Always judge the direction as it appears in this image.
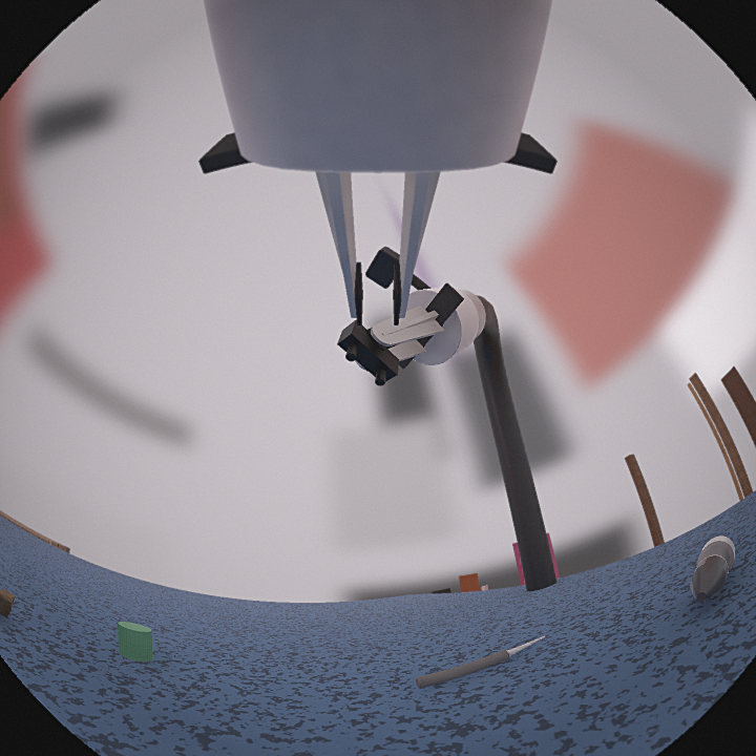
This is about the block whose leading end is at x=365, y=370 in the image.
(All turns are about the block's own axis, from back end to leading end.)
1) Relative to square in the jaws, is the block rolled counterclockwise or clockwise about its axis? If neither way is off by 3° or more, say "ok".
clockwise
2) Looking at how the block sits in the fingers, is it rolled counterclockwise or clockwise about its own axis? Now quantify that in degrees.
clockwise, 18°
